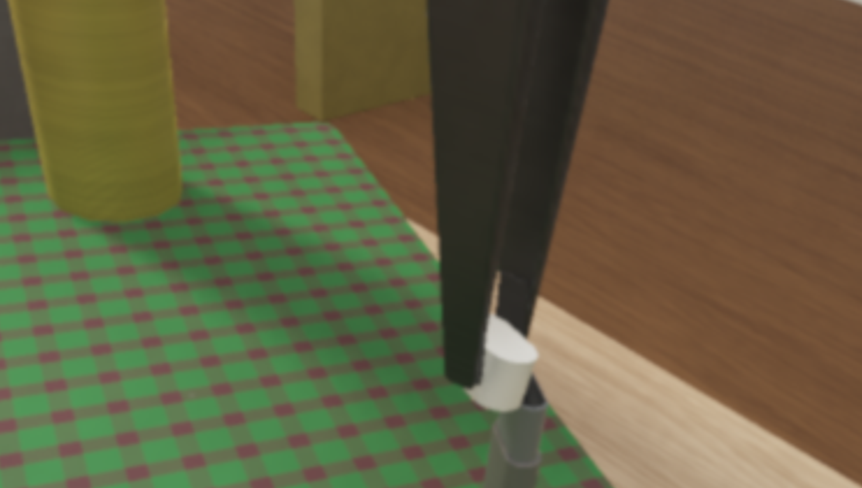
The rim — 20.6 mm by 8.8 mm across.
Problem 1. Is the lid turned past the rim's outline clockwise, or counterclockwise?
counterclockwise
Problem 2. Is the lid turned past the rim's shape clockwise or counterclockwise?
counterclockwise
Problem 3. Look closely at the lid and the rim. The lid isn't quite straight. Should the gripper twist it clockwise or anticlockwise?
clockwise
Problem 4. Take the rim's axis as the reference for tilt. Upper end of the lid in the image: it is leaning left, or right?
right
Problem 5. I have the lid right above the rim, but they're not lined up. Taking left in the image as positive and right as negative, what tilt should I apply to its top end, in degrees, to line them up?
9°
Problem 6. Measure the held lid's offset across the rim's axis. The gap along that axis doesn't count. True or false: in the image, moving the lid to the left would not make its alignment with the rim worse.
False
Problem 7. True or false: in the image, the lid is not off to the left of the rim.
False
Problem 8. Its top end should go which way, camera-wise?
Toward the camera.
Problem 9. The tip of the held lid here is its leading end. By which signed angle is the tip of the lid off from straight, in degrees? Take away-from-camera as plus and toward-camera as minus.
-8°
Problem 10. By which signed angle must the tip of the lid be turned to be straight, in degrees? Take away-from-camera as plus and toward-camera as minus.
+8°
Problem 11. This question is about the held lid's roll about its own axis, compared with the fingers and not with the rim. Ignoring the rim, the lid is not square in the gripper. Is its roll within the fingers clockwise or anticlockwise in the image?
Clockwise
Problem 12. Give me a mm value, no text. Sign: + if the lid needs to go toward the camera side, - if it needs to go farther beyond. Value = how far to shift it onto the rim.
-4.1
